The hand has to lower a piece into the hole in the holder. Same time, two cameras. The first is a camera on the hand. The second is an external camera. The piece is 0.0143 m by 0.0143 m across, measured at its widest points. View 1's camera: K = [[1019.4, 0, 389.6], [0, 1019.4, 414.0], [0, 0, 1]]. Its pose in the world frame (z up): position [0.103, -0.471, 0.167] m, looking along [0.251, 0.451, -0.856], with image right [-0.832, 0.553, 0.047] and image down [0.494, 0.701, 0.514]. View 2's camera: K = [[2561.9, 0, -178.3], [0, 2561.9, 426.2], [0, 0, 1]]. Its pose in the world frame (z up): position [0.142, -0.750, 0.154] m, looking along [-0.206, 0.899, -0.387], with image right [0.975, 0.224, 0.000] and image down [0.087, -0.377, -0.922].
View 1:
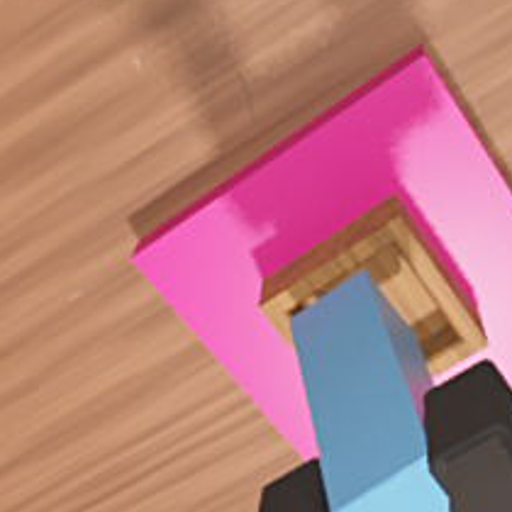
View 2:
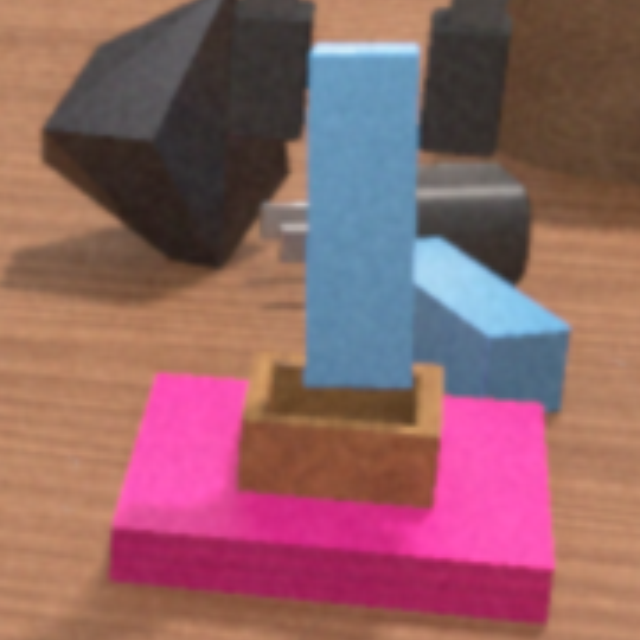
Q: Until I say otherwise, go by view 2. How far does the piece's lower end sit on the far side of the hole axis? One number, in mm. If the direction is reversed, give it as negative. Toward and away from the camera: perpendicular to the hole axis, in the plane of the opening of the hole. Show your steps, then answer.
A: View 2: tip at (359, 378), hole at (344, 392)
View 1: tip at (351, 324), hole at (375, 327)
Let g be the gap along the axis, d the offset away from view 2's camera, and s the offset to the right in view 2
s ≈ 1.9 mm
In view 2 it looks 2.0 mm out along the axis: 0.93 g + 0.37 d = 2.0
In view 1 it looks -0.7 mm out along the axis: 0.44 g + 0.77 d + 0.45 s = -0.7
Solving: g = 3.8 mm, d = -4.2 mm
Final answer: -4.2
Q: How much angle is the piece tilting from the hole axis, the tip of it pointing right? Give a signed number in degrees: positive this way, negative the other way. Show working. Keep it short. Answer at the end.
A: Tip at (359, 378)
30 mm back along its center line: (363, 162)
If it were straight, that would be at (377, 170)
The difference has a component of 14.8 px left
At about 7.55 px/mm, that's 14.8 / 7.55 = 2.0 mm
Its tail end leans asin(2.0 / 30) = 4° that way, so its tip points right
Final answer: +4
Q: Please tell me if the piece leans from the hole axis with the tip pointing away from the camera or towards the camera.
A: towards
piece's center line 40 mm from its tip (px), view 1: (403, 489)
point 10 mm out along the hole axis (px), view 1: (377, 356)
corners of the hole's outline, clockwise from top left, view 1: (287, 313), (393, 245), (461, 341), (359, 402)
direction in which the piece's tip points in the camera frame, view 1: [-0.19, -0.59, 0.78]
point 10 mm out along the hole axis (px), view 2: (349, 325)
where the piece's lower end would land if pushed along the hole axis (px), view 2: (357, 404)
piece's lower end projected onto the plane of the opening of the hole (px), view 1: (351, 314)
